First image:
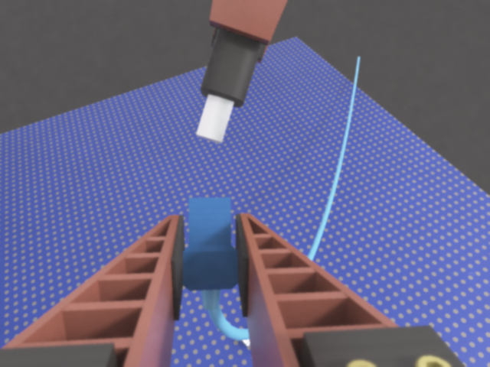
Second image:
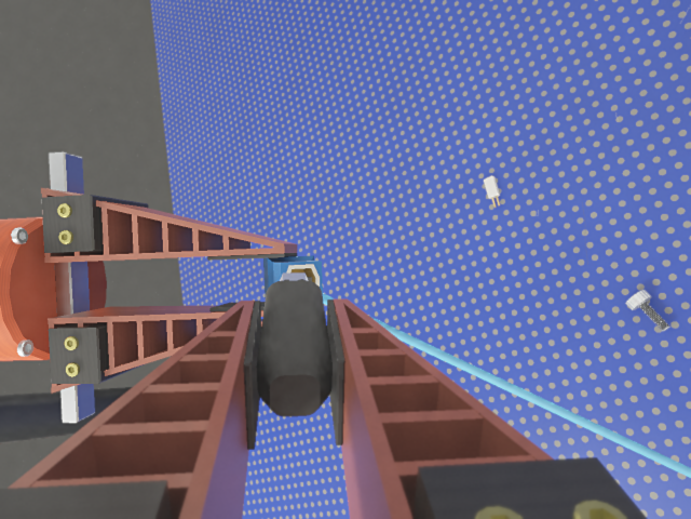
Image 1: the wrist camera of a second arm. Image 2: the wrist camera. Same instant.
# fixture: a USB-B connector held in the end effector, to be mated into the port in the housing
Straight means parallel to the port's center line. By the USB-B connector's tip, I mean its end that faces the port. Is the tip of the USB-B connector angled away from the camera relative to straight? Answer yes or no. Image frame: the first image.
yes

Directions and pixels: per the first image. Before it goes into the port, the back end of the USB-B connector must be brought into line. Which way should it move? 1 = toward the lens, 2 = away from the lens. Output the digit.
2

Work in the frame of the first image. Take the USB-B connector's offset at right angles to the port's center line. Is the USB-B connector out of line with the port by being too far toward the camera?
Yes

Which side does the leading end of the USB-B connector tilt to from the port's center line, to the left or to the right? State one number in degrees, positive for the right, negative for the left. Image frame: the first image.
-18

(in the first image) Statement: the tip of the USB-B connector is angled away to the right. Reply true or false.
false

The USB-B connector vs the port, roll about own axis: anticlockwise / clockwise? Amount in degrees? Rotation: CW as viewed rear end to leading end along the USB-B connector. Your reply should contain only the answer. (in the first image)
0°
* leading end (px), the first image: (208, 139)
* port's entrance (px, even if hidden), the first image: (209, 199)
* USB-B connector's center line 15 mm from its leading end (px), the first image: (224, 89)
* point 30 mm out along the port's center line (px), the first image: (208, 102)
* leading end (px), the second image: (294, 285)
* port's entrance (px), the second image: (302, 281)
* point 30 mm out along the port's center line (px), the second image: (330, 287)
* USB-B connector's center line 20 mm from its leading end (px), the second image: (294, 319)
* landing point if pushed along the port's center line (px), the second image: (282, 282)
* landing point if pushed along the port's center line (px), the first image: (209, 197)

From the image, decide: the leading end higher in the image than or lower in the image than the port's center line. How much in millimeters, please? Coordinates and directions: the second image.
lower, 0.3 mm
